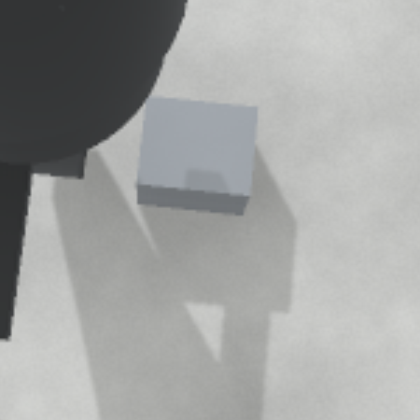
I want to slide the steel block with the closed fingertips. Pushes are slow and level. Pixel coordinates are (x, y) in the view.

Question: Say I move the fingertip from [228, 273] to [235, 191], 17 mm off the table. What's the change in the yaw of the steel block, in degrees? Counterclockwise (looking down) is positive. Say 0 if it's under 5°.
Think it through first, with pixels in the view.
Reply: In the view, it goes mostly up.
The center of mass is at [196, 157].
The push's line passes right of the center of mass.
Pushing up, right of the center of mass, turns it counterclockwise.
Answer: 23
